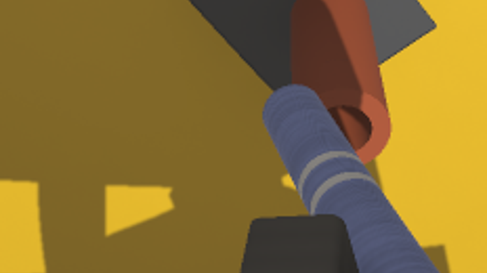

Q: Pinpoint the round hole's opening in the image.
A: x=342, y=130
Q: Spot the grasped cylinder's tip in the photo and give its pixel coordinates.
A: x=291, y=111
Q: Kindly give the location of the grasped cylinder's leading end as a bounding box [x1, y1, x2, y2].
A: [265, 86, 317, 135]
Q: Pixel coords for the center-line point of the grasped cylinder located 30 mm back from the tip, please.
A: x=366, y=238
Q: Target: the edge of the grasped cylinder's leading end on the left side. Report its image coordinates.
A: x=265, y=115
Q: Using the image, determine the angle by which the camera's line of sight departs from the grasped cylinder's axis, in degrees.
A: 30 degrees
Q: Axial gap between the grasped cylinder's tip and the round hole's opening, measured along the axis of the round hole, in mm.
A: 3 mm
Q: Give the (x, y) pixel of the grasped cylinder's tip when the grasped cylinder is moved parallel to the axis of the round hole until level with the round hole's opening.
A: x=291, y=97
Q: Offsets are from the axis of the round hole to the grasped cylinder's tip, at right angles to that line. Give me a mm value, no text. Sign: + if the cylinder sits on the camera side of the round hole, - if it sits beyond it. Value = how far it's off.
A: 6
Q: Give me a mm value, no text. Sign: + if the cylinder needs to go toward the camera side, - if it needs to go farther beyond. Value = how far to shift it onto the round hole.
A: -6
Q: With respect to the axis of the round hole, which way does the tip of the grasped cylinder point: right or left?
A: left
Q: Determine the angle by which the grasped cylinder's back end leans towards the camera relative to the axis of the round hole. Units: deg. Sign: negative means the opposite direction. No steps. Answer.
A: 7
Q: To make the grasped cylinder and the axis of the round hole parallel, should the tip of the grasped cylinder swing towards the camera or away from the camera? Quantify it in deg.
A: towards, 7 degrees
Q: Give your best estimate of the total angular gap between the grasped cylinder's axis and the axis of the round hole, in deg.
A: 16 degrees
